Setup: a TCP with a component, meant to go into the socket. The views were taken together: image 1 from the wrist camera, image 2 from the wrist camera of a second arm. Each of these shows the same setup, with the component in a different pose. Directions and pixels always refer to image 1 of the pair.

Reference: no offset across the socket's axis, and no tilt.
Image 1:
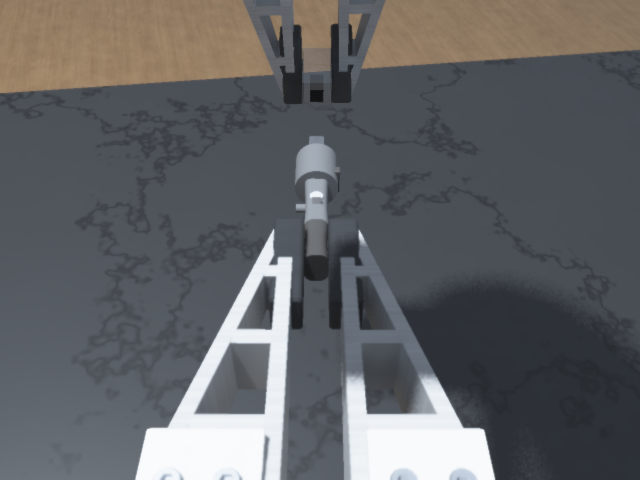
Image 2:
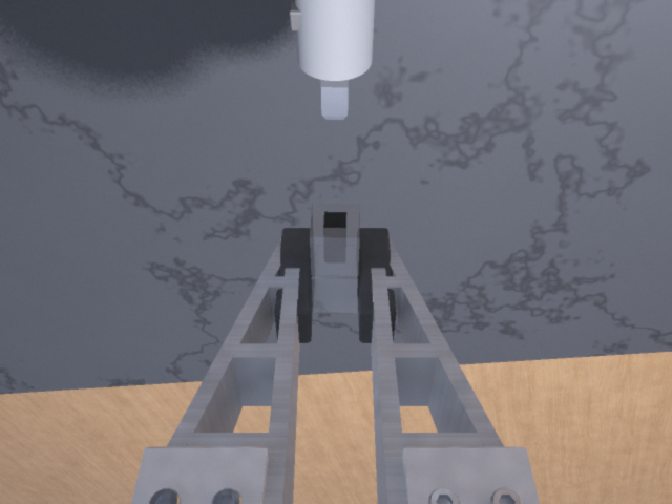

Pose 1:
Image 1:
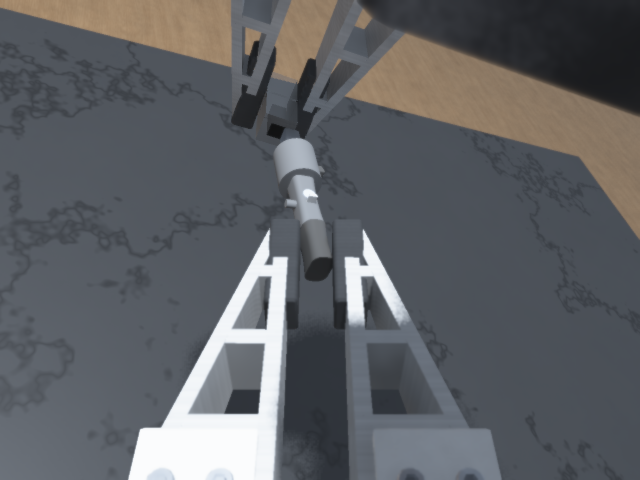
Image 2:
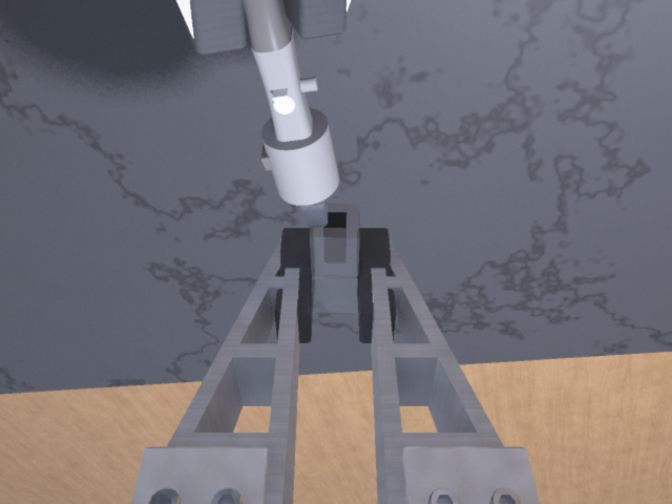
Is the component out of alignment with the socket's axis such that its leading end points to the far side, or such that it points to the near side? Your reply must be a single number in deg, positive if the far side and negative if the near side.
-3
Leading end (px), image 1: [288, 132]
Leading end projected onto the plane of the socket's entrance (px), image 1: [288, 131]
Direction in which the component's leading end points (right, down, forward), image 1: [-0.18, -0.73, 0.67]

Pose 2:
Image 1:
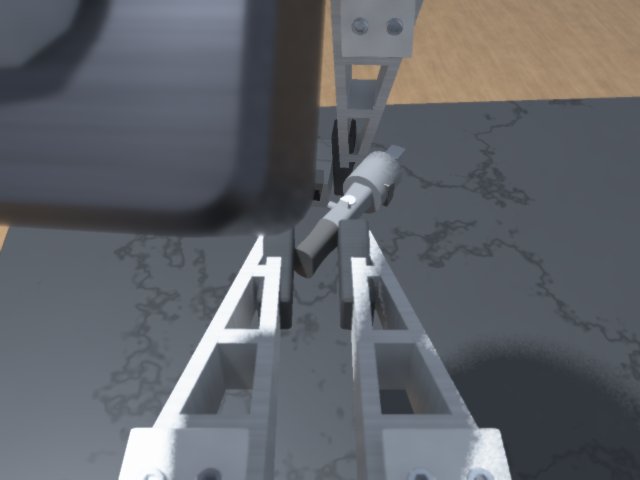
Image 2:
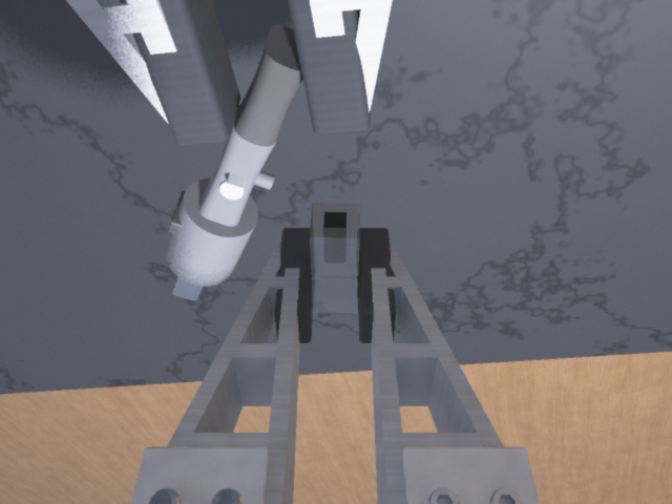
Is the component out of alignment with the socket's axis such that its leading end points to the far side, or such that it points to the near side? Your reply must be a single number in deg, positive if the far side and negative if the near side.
-3
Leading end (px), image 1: [399, 150]
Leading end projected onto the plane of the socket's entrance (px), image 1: [400, 149]
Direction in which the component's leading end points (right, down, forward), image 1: [0.52, -0.59, 0.61]
